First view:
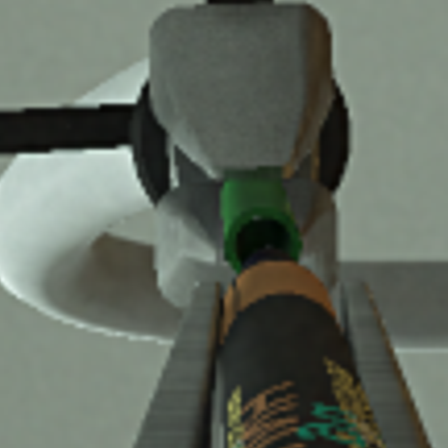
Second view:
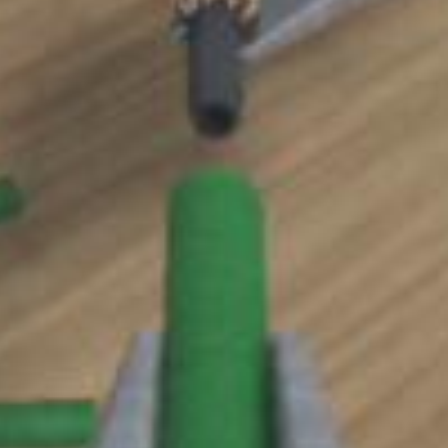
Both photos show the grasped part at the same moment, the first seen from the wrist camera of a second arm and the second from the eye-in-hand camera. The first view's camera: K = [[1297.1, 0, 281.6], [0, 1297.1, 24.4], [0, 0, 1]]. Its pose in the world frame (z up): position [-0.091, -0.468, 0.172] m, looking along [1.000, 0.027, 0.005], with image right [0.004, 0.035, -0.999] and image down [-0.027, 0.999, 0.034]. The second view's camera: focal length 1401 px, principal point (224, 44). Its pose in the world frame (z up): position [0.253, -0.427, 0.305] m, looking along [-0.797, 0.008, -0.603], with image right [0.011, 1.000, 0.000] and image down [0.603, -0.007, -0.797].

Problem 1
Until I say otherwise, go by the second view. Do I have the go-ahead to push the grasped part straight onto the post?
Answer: Yes. It's lined up and straight, so push it straight on.
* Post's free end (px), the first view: (268, 271)
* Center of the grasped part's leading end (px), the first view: (263, 245)
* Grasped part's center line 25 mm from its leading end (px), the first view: (257, 218)
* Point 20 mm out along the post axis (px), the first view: (263, 244)
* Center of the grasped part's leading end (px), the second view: (215, 204)
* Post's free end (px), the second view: (215, 120)
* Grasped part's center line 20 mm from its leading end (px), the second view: (215, 312)
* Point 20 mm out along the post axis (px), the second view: (216, 212)
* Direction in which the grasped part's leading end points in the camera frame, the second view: [-0.01, -0.56, 0.83]
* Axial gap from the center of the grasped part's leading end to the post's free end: 18.4 mm
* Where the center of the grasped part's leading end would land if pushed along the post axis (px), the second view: (214, 120)
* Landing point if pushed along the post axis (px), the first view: (267, 269)
